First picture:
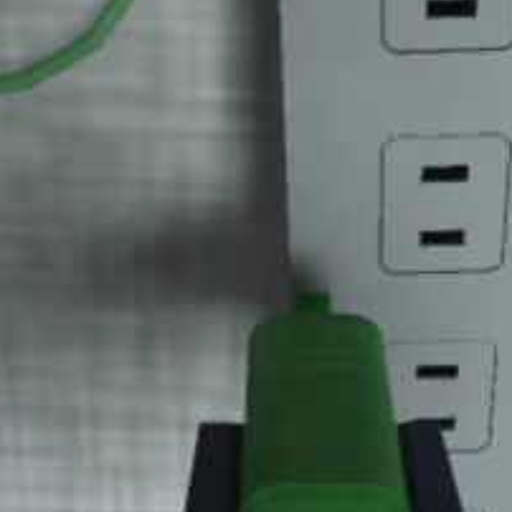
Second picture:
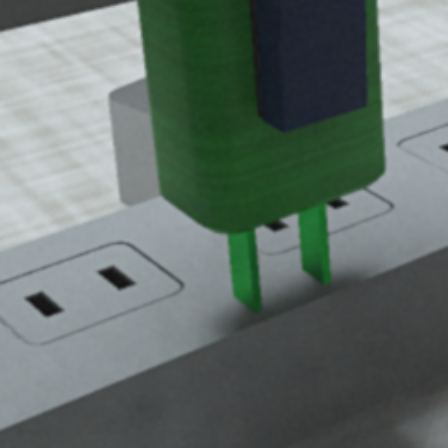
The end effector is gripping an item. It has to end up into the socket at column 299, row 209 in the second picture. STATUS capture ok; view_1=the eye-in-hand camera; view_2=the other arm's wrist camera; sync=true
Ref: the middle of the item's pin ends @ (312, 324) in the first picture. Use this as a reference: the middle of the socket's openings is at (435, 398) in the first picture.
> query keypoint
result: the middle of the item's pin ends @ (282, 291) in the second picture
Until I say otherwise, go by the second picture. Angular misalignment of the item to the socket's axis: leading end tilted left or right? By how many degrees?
Right, 0.6 degrees
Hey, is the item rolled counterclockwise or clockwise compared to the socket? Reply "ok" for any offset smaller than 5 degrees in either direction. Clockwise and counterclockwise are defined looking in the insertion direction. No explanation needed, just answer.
ok
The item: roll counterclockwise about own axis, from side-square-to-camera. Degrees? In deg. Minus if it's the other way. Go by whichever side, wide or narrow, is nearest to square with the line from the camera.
29.9
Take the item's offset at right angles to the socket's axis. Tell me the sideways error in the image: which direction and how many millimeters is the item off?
Left, 4 mm
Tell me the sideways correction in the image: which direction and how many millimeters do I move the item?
Right, 4 mm
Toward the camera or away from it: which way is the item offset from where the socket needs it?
Toward
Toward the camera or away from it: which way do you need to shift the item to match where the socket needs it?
Away
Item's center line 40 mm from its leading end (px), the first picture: (319, 482)
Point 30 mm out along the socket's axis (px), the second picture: (289, 49)
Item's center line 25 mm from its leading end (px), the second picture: (270, 147)
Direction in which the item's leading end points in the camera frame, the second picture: [0.03, 0.91, 0.41]
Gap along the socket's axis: 1 mm
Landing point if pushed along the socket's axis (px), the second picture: (283, 298)
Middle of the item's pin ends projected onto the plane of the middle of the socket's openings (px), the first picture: (312, 320)
